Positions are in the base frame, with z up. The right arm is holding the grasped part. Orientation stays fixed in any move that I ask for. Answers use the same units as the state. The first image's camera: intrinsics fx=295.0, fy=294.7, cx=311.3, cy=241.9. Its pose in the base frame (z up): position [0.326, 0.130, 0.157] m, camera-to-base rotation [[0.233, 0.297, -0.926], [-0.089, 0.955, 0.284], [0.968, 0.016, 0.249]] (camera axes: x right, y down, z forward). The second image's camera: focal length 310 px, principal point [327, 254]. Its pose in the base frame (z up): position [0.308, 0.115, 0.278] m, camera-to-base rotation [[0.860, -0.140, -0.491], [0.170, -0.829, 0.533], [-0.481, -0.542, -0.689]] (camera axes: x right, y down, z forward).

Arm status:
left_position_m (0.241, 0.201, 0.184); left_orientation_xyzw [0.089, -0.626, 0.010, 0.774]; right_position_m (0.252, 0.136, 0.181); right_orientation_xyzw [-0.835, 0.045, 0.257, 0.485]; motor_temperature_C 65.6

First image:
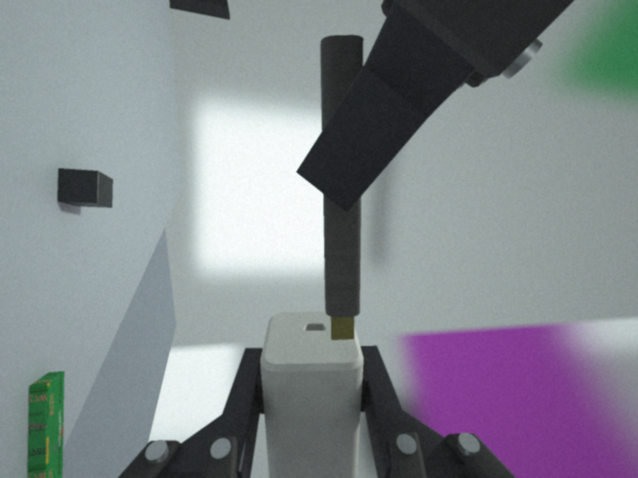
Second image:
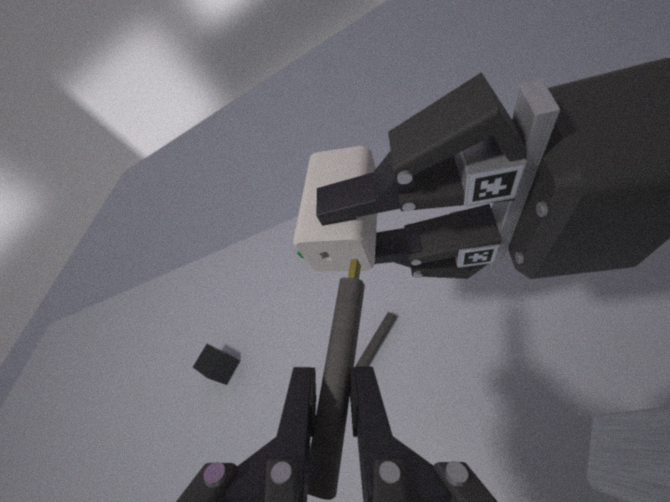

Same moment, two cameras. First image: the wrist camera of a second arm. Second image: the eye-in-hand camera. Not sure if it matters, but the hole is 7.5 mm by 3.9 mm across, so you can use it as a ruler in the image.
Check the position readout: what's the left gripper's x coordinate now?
0.241 m
